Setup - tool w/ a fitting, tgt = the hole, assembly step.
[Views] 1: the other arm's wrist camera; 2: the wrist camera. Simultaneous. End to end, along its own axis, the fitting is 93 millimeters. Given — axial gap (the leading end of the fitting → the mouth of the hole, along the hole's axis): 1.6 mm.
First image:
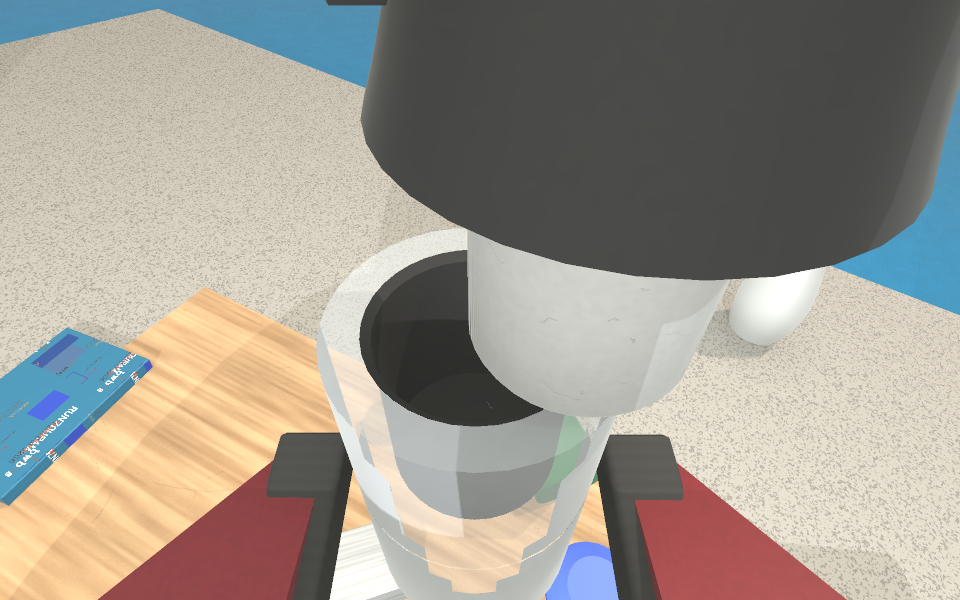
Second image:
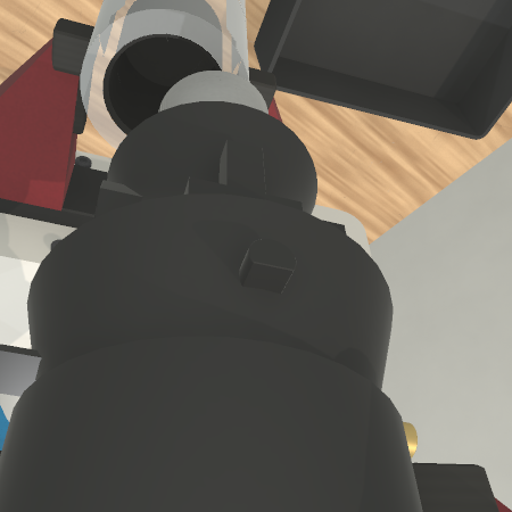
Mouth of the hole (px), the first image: (475, 324)
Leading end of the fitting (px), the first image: (576, 327)
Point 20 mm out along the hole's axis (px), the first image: (475, 156)
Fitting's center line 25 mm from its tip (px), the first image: (629, 83)
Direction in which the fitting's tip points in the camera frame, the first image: [0.00, 0.70, 0.72]
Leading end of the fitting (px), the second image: (213, 120)
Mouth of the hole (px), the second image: (165, 95)
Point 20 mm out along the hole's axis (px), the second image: (157, 156)
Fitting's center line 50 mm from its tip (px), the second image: (208, 311)
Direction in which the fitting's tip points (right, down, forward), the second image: [0.03, -0.75, 0.66]
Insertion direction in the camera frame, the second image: [0.03, -0.75, 0.66]
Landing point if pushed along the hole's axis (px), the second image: (213, 116)
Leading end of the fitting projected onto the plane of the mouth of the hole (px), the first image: (574, 337)
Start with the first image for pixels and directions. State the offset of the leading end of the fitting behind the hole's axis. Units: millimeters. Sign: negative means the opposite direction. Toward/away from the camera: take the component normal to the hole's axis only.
0
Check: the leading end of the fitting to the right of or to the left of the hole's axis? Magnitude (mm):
Right, 10 mm
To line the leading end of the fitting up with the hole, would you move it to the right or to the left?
Left
